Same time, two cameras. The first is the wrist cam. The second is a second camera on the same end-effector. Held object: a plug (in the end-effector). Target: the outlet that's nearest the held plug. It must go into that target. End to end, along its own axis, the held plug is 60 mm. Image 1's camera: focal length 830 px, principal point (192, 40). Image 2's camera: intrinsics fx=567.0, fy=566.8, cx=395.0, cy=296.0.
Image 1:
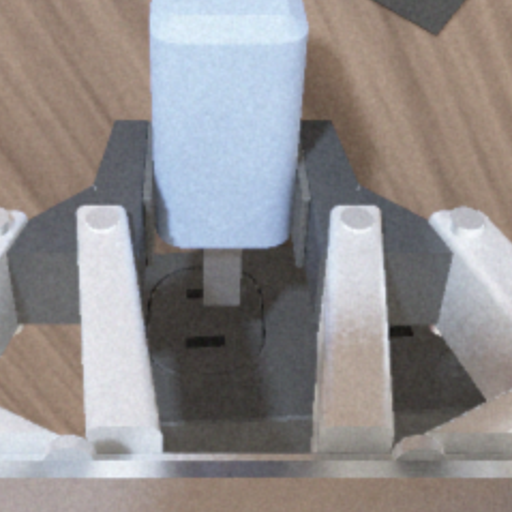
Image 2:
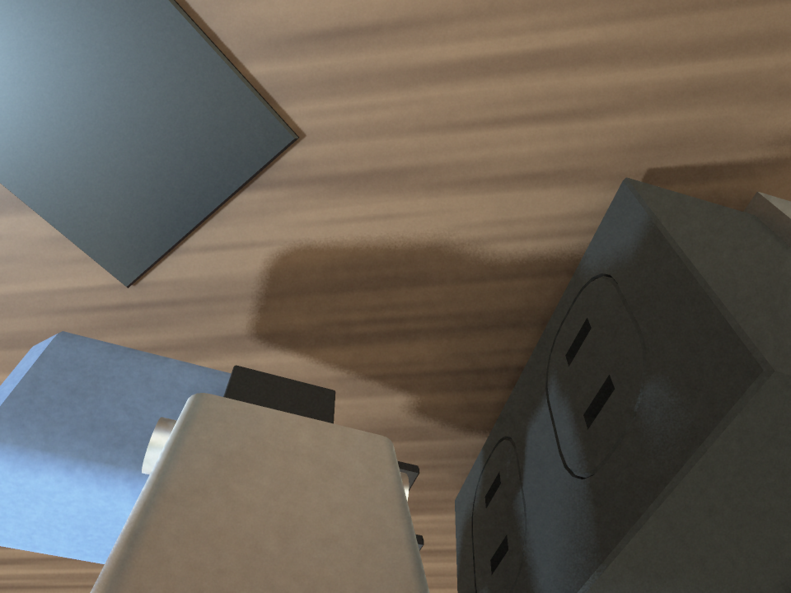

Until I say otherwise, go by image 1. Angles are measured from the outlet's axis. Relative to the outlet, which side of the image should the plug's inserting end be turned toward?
Right
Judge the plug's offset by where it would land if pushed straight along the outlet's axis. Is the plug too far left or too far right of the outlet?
right
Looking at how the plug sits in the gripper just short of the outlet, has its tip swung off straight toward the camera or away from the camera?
Its tip has swung 5° away from the camera.
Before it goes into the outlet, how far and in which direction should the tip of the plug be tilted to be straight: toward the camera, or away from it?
5° toward the camera
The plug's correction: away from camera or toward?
Away from the camera.
